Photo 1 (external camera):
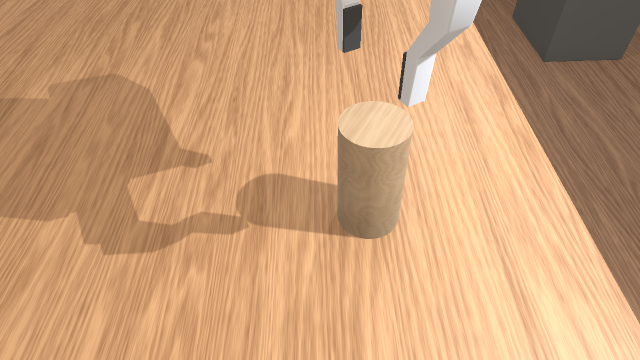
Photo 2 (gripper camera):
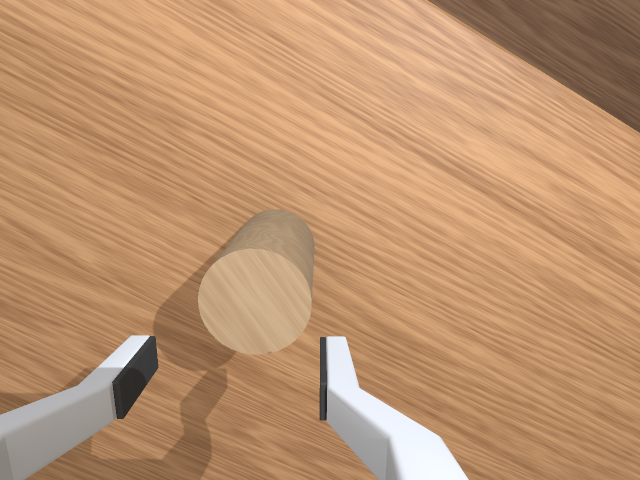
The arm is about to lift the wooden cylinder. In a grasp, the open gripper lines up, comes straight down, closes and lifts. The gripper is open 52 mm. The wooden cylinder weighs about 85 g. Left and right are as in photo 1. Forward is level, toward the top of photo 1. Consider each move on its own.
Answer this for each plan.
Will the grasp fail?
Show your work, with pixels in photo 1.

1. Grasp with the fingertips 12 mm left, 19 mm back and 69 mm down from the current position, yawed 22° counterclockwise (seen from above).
Open fingertips: (321, 166) and (388, 203)
Their height above the table: 54 mm
Way in: clear.
The fingers overlap it by 33 mm from their tips.
They only catch its edge, so the first finger pushes it aside.
Answer: Yes.

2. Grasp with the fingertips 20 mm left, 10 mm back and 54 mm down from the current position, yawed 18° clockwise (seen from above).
Open fingertips: (332, 130) and (351, 186)
Their height above the table: 69 mm
Way in: clear.
The fingers overlap it by 17 mm from their tips.
They meet a corner or a slope.
That's too steep for friction to hold.
Answer: Yes.

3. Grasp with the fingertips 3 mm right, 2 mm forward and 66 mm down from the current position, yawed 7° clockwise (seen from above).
Open fingertips: (358, 134) and (394, 184)
Their height above the table: 56 mm
Way in: clear.
The fingers overlap it by 30 mm from their tips.
Width at the pads: 45 mm
Once gripped, the pads press on it head-on.
Weight: about 85 g
Center of mass: (371, 173), 3 mm horizontally from the middle of where it's gripped
The pads can hold that.
Answer: No.

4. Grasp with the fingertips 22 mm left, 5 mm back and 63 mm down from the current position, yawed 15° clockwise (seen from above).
Open fingertips: (326, 136) and (348, 190)
Their height above the table: 60 mm
Way in: clear.
The fingers overlap it by 26 mm from their tips.
They meet a corner or a slope.
That's too steep for friction to hold.
Answer: Yes.

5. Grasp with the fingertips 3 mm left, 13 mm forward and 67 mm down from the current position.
Open fingertips: (344, 127) and (386, 171)
Their height above the table: 55 mm
Way in: a finger hits the wooden cylinder at (400, 133).
Answer: Yes.
